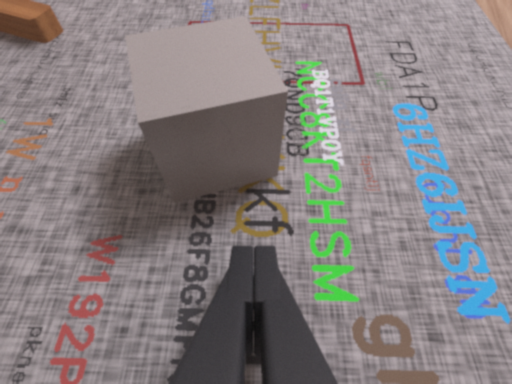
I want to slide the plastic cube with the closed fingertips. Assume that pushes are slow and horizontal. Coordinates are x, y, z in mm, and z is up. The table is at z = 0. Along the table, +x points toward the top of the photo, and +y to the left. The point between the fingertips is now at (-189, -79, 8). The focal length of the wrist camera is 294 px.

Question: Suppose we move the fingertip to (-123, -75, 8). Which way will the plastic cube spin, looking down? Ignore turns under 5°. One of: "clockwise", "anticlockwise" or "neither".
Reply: anticlockwise

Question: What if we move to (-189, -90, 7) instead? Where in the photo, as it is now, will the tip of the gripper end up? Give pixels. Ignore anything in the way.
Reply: (280, 269)
